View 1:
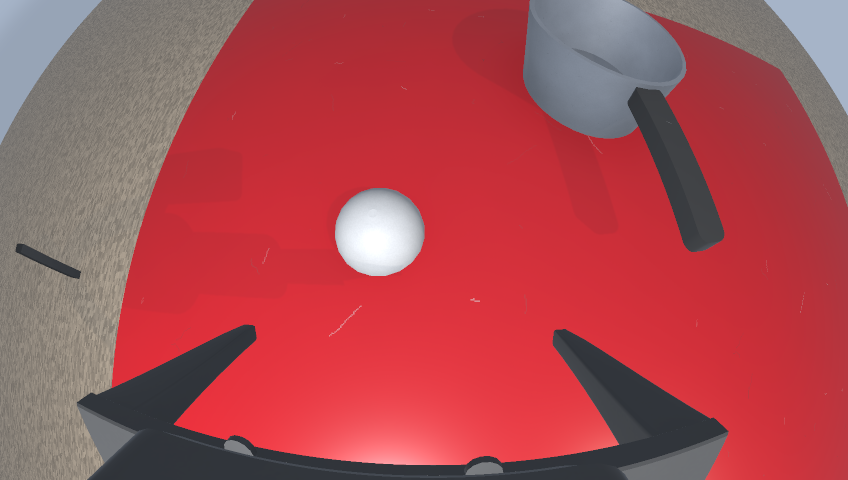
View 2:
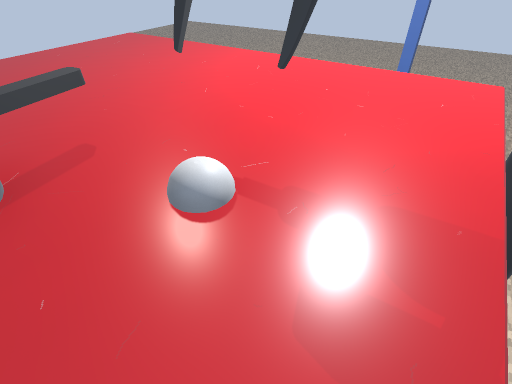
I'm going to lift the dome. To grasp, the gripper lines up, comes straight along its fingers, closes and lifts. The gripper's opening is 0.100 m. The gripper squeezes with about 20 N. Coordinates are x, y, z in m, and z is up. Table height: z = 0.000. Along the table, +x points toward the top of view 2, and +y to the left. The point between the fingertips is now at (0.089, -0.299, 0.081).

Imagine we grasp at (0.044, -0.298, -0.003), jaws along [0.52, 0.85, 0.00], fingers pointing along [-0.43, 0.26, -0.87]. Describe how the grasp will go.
A finger hits the table on the way in.
